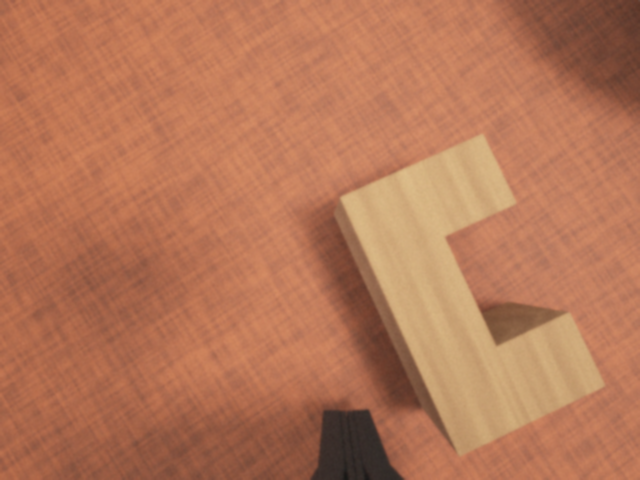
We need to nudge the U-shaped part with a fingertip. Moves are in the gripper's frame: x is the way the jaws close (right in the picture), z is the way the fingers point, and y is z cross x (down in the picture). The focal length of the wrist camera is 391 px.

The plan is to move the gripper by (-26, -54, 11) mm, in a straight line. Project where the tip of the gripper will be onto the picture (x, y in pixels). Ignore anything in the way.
(265, 259)

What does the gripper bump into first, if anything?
Nothing
